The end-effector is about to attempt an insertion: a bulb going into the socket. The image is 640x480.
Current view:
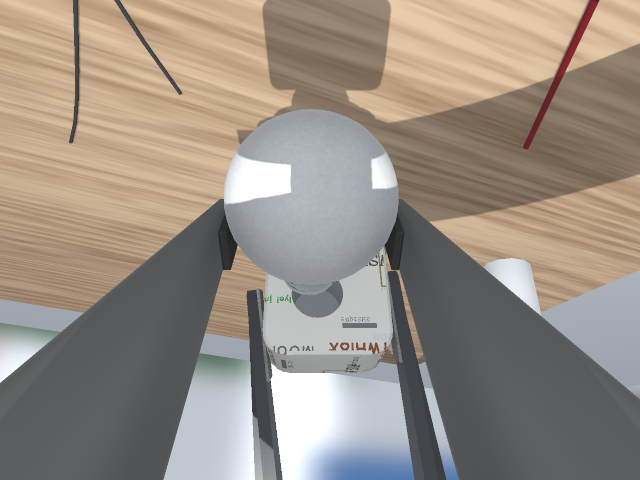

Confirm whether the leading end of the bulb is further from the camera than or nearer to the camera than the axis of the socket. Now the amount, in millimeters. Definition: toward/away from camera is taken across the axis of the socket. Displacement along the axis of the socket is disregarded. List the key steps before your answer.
Leading end at (308, 270), socket at (317, 293)
Gap along the axis ≈ 20.1 mm
Pushed straight in, it lands at (309, 296)
Its miss has a component of 3.4 px nearer to the camera
Scale that way ≈ 2.67 px/mm
Offset = 3.4 / 2.67 = 1.3 mm
So: Nearer, 1.3 mm
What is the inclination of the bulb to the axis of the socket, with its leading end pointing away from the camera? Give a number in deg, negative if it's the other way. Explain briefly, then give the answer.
If it were straight, the bulb would be seen about 26° from end-on
It's seen about 24° from end-on
Its tail end leans 26 - 24 = 2° nearer to the camera, so its leading end points further from the camera
So: 2
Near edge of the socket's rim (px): (317, 317)
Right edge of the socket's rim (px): (343, 293)
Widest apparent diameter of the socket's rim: 51 px
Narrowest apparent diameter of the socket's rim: 47 px
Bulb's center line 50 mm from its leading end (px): (312, 168)
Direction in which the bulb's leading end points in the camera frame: [-0.03, 0.48, 0.88]
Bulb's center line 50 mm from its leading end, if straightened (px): (307, 160)
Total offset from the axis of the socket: 3.1 mm
